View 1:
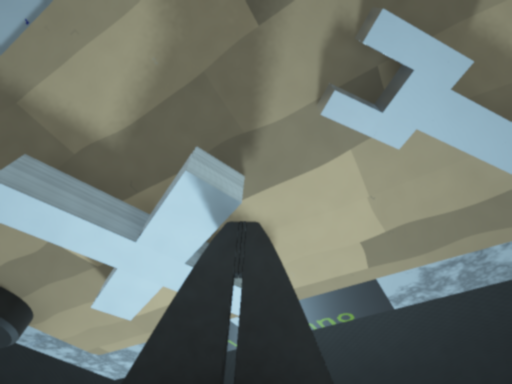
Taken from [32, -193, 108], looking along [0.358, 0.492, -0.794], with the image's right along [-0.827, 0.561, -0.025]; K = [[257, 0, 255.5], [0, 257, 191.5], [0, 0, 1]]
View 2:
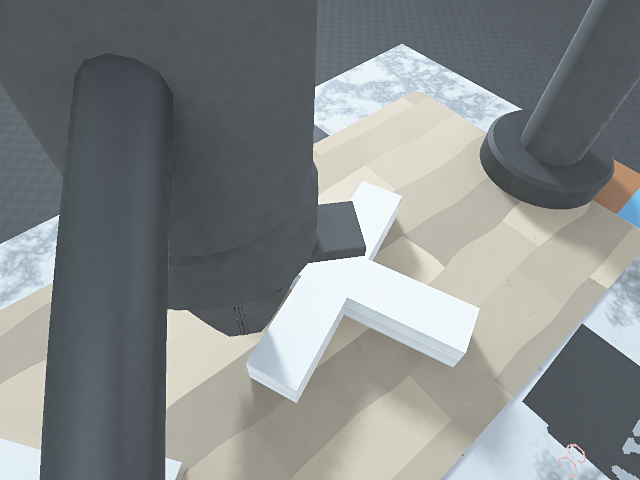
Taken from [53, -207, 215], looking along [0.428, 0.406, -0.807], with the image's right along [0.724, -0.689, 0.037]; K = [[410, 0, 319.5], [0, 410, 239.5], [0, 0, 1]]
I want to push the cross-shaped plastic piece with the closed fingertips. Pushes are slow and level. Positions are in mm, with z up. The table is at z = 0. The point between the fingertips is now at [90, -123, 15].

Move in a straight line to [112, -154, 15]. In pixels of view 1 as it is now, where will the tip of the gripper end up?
[168, 201]

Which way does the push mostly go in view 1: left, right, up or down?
left

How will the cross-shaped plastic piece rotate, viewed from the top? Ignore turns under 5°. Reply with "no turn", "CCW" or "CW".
CCW
